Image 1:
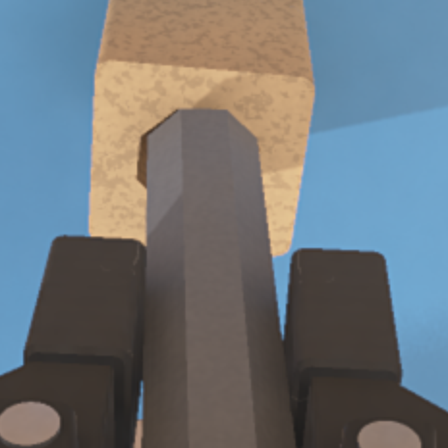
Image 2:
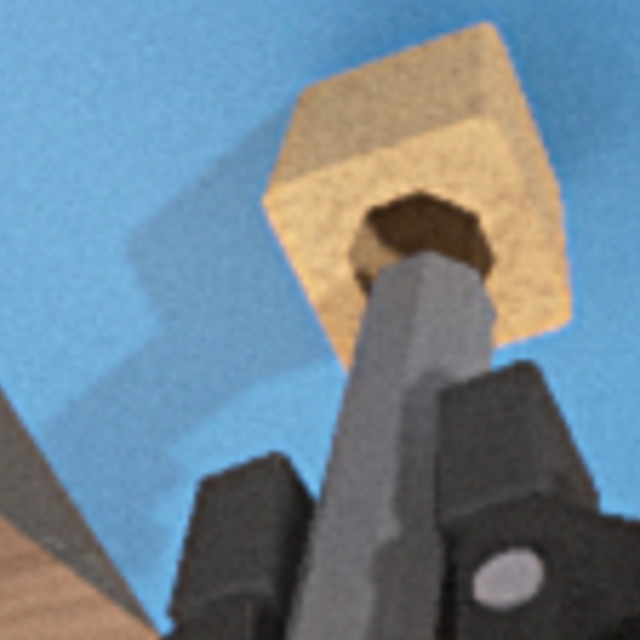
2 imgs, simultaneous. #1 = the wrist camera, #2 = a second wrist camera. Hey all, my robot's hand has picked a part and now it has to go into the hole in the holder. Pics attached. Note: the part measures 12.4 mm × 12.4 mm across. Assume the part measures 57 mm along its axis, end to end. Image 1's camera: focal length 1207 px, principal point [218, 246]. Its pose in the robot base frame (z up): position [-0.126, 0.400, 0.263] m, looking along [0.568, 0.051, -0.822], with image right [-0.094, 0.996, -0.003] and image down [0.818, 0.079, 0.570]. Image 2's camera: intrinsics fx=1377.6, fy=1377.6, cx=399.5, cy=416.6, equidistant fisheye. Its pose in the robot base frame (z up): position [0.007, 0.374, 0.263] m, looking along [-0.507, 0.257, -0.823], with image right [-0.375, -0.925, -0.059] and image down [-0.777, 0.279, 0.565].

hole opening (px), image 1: [197, 163]
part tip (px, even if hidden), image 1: [201, 153]
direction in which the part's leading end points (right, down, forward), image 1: [-0.04, -0.58, 0.81]
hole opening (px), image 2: [420, 258]
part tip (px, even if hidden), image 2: [430, 306]
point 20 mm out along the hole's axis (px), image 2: [410, 362]
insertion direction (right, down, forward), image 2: [0.06, -0.57, 0.82]
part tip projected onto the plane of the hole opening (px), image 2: [431, 288]
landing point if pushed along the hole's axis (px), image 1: [202, 137]

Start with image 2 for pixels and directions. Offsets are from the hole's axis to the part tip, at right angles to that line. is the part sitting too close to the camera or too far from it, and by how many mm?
too far from the camera, 3.4 mm

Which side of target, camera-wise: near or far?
Far.

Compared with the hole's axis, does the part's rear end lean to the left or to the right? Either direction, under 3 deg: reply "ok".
ok

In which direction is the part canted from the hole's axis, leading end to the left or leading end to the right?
right

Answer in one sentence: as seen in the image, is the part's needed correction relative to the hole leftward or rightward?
Its needed correction is leftward.

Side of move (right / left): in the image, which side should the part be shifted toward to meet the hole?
Left
